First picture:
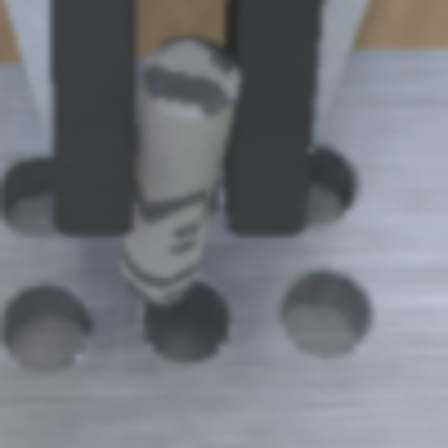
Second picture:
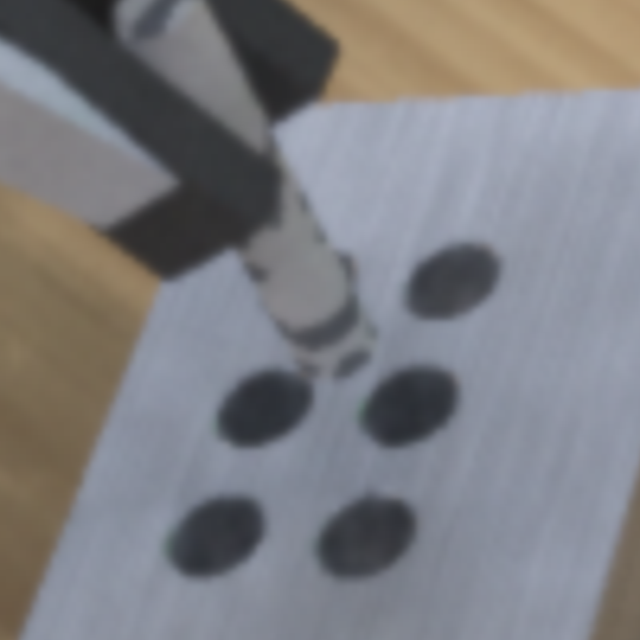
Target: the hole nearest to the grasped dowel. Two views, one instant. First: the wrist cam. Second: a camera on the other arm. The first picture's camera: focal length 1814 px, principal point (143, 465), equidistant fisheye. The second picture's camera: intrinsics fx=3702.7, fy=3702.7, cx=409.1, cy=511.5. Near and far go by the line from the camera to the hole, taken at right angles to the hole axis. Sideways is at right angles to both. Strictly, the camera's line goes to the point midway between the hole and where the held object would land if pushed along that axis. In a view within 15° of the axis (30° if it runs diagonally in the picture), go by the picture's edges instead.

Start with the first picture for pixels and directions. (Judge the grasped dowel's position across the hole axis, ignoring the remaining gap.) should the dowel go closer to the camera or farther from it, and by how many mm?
closer to the camera, 1.0 mm

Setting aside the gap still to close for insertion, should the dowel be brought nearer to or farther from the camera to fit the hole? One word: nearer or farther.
nearer

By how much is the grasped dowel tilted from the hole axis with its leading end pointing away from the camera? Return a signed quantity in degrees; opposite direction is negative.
-2

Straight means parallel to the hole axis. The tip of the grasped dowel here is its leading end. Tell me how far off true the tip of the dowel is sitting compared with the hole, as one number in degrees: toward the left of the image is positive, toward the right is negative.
2°
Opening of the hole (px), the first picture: (186, 318)
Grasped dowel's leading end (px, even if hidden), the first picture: (158, 270)
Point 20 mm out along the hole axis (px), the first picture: (197, 225)
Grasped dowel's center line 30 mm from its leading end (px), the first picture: (189, 87)
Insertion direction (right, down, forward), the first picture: [-0.01, 0.24, 0.97]
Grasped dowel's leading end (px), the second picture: (342, 357)
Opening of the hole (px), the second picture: (408, 403)
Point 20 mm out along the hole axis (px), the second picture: (302, 205)
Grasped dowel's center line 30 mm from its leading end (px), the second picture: (163, 23)
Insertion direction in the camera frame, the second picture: [0.34, 0.61, 0.72]
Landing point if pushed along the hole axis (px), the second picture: (382, 430)
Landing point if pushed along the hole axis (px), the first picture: (156, 303)
